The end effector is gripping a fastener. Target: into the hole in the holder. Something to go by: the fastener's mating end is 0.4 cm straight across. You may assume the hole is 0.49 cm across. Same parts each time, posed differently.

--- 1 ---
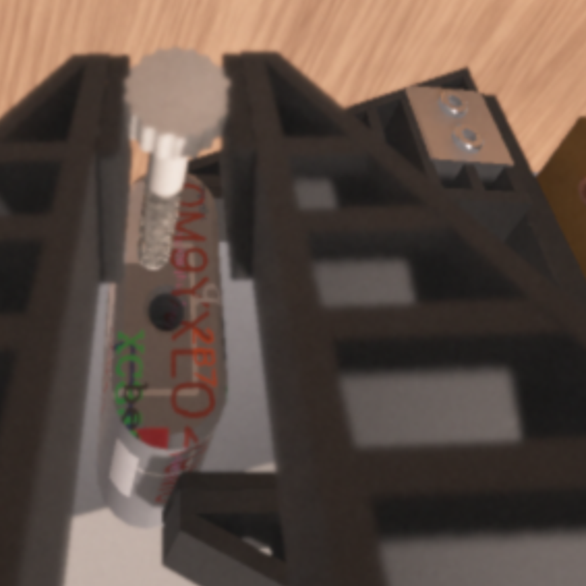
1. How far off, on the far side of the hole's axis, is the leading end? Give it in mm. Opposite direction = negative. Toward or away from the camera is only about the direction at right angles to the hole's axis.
-2.1
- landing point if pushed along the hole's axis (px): (139, 319)

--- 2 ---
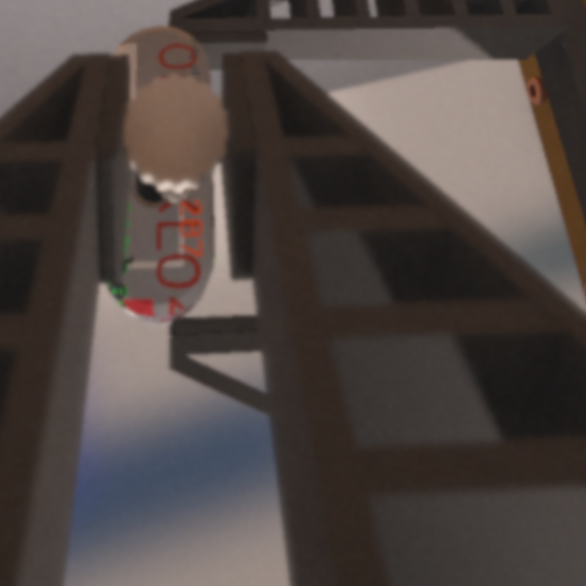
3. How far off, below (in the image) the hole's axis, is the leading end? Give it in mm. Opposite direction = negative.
1.0
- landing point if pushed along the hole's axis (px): (175, 189)

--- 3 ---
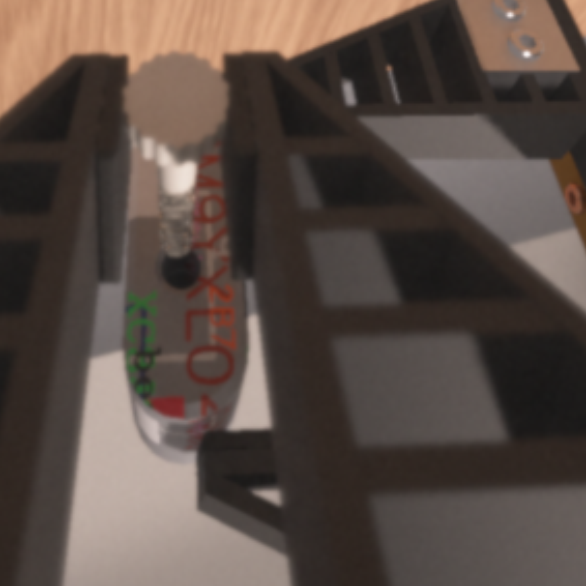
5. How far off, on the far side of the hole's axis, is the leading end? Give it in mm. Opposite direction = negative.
1.8
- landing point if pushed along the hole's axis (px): (176, 250)

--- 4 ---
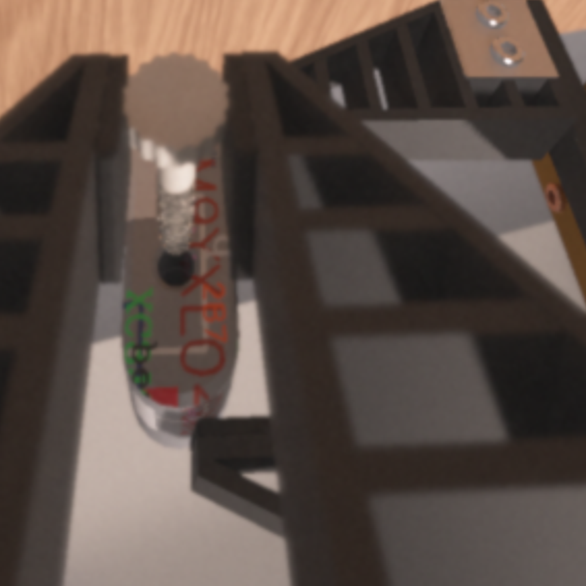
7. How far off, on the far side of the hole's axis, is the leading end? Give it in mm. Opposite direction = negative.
0.0
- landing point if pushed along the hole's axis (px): (176, 264)

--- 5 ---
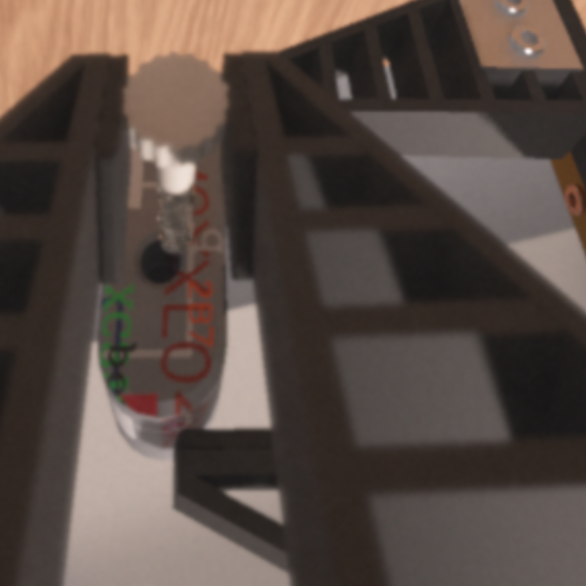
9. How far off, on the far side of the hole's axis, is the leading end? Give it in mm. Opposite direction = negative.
2.3
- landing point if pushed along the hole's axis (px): (176, 237)

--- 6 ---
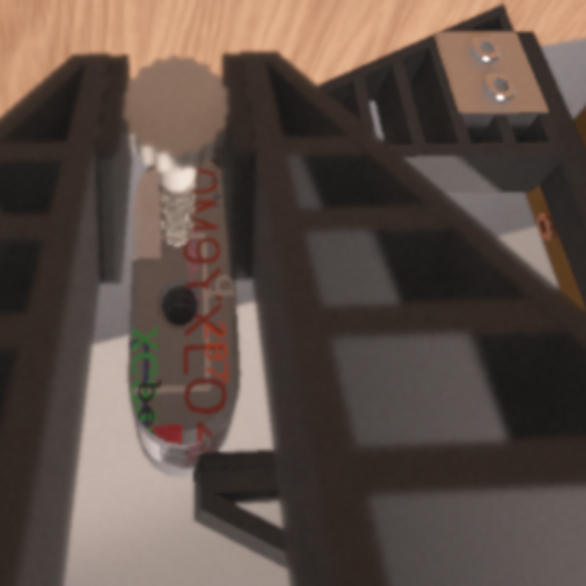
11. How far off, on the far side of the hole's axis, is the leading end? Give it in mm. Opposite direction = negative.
3.2
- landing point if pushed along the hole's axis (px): (177, 277)

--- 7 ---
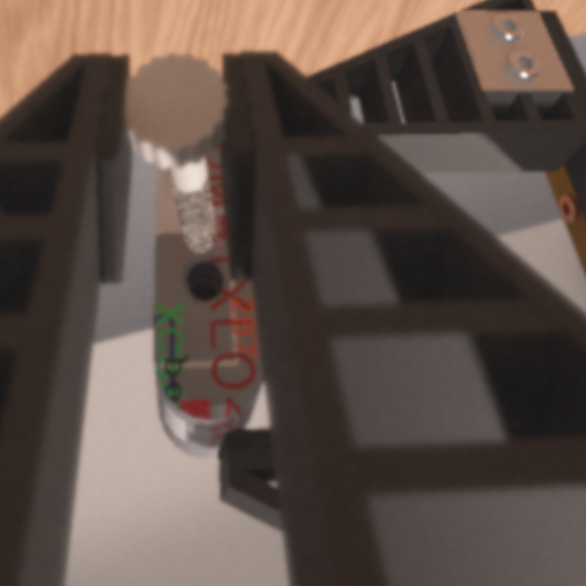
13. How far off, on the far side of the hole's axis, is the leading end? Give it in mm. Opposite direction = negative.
0.7
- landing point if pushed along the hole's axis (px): (198, 272)

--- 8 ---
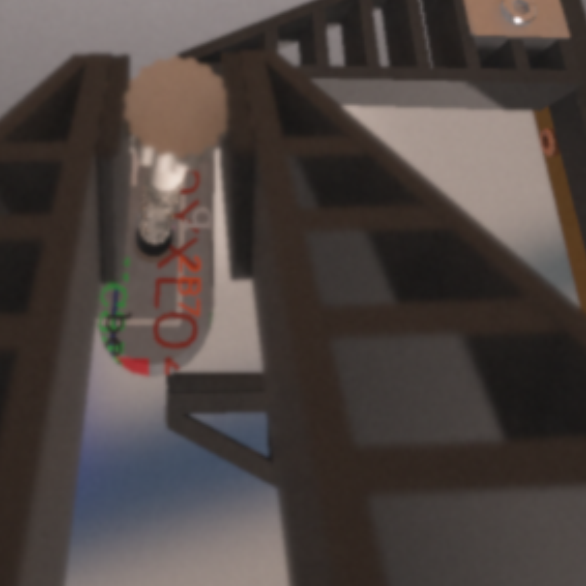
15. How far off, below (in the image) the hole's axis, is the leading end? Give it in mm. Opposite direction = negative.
-0.2
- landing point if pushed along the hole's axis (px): (156, 233)
